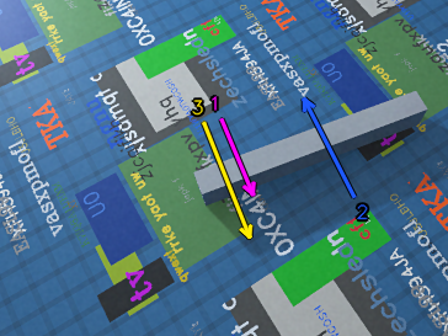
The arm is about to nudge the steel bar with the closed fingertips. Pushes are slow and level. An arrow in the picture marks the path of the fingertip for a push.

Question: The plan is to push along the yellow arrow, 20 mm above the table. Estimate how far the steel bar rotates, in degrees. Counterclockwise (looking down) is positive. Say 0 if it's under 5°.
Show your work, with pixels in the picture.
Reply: The push goes from (204, 123) to (249, 236).
In the picture, it goes mostly down.
The center of mass is at (313, 146).
The push's line passes left of the center of mass.
Pushing down, left of the center of mass, turns it counterclockwise.
Answer: 32
